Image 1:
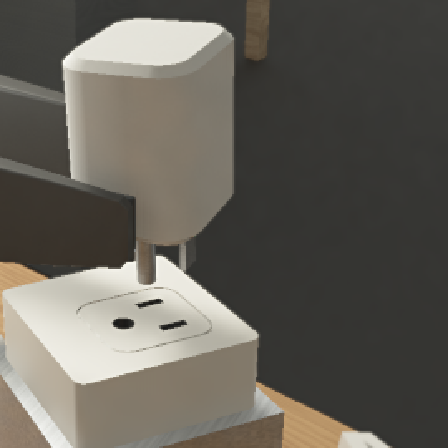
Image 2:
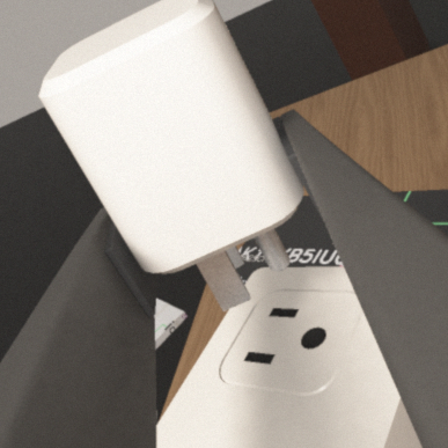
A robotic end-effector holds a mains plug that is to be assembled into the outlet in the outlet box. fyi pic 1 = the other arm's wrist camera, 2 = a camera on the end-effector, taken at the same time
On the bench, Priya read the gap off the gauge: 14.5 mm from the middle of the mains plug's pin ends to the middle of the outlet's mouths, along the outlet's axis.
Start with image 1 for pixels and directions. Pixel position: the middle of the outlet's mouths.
(143, 318)
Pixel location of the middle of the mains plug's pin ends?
(156, 270)
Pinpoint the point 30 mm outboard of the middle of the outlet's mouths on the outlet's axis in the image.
(144, 213)
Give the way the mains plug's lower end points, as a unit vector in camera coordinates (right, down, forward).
[0.11, 0.90, 0.43]
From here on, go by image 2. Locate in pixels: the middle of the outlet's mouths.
(290, 336)
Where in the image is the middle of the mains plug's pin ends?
(256, 276)
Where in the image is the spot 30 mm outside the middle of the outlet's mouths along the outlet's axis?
(224, 226)
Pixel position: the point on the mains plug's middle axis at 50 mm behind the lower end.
(148, 77)
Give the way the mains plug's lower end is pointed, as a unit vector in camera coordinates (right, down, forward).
[0.45, 0.86, 0.25]
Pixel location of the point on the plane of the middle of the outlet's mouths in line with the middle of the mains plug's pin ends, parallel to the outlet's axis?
(286, 327)
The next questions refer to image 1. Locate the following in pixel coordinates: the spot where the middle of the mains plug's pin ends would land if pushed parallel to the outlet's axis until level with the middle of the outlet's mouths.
(155, 320)
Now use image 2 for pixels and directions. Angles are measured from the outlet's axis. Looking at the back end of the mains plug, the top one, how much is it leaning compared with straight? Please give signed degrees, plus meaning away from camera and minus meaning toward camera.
-2°
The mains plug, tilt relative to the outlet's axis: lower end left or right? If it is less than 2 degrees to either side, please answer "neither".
left
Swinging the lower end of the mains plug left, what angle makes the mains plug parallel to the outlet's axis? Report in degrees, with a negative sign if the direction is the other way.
-2
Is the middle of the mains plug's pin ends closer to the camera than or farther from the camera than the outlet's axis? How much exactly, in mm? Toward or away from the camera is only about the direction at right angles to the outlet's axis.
farther, 3 mm
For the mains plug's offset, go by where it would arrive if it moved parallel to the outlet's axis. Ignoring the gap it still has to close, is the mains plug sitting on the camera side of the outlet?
No
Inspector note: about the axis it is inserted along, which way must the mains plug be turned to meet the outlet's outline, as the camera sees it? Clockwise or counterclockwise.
clockwise
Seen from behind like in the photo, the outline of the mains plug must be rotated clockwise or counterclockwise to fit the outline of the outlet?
clockwise
